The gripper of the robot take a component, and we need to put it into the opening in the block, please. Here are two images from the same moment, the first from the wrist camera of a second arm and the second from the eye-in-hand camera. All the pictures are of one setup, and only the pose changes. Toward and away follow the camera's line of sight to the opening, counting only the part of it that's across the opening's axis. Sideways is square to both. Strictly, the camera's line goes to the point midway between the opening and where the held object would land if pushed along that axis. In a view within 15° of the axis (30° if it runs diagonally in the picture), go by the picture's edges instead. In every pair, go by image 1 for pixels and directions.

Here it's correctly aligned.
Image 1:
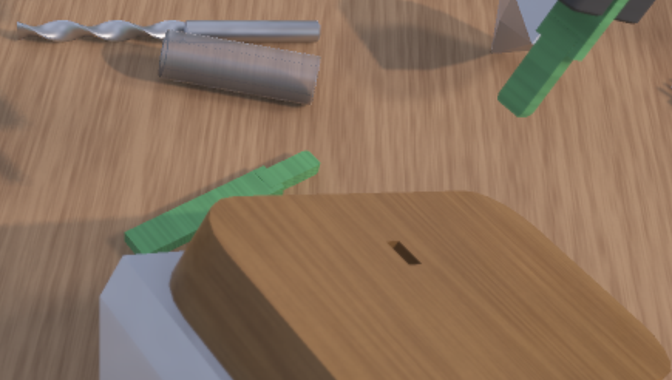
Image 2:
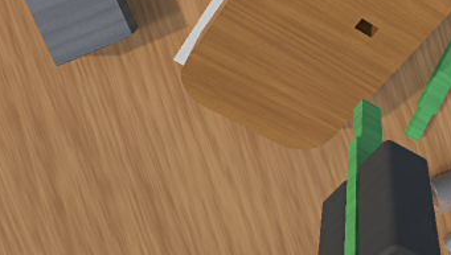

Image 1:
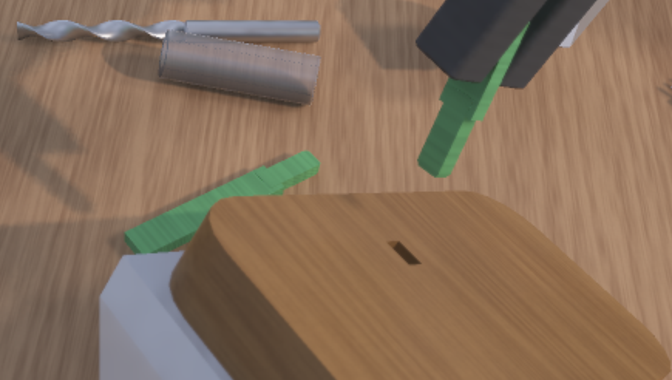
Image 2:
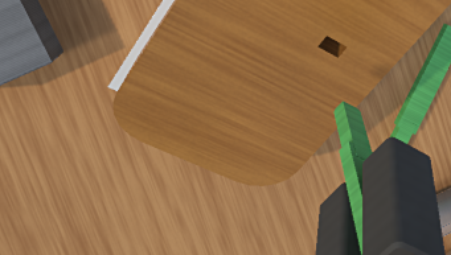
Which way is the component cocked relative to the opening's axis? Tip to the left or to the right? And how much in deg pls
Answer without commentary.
right, 10 degrees
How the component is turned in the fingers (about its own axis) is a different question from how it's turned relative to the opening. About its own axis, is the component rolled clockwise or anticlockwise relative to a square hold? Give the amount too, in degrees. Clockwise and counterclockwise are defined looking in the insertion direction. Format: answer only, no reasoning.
clockwise, 7 degrees
